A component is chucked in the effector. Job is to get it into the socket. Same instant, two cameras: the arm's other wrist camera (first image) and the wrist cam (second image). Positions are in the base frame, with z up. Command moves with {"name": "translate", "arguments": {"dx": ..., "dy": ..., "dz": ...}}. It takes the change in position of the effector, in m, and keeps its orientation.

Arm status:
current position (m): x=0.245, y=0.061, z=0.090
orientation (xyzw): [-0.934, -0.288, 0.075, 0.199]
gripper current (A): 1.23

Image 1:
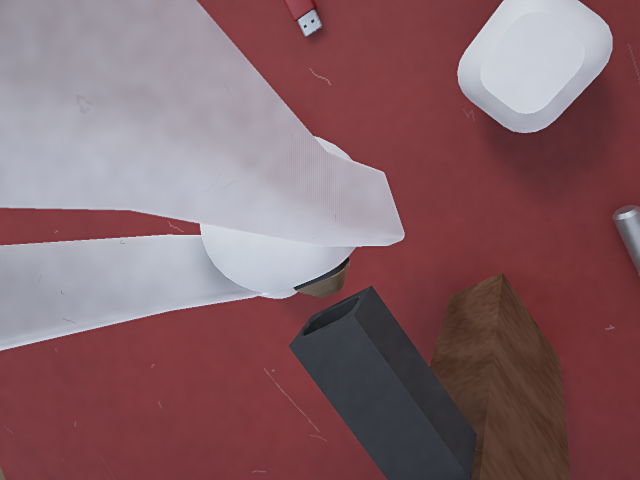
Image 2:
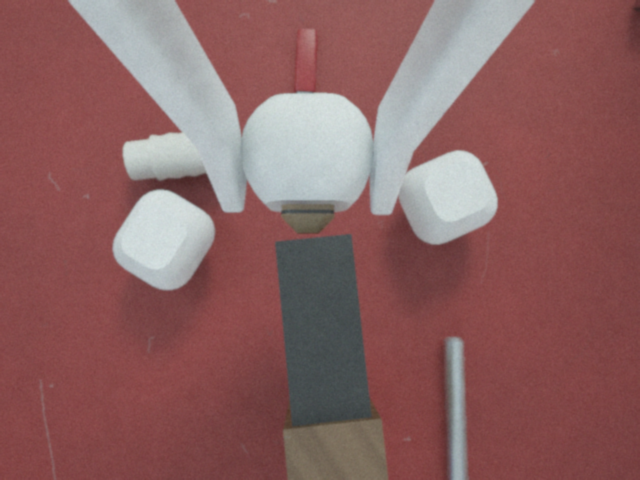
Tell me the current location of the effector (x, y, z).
x=0.245, y=0.061, z=0.090
